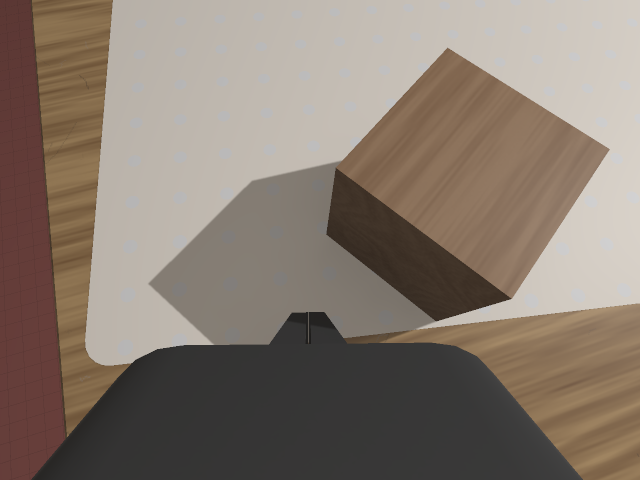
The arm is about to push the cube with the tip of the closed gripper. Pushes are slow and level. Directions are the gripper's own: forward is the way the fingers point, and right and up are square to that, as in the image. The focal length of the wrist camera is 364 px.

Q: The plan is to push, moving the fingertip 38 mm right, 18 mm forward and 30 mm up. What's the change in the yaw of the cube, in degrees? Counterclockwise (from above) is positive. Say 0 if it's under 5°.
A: 0
